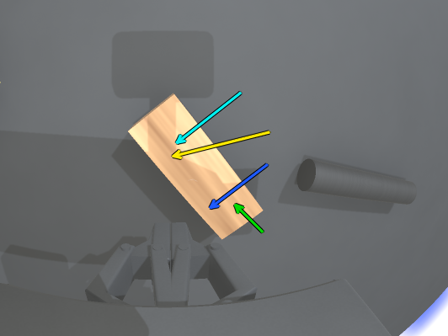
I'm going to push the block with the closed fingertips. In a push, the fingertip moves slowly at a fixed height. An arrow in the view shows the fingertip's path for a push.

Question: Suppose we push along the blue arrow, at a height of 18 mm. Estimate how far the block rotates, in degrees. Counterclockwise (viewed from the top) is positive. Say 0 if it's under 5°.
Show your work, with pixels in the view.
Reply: The push goes from (266, 164) to (210, 207).
In the view, it goes mostly left.
The center of mass is at (198, 168).
The push's line passes below the center of mass.
Pushing left, below the center of mass, turns it clockwise.
Answer: -42
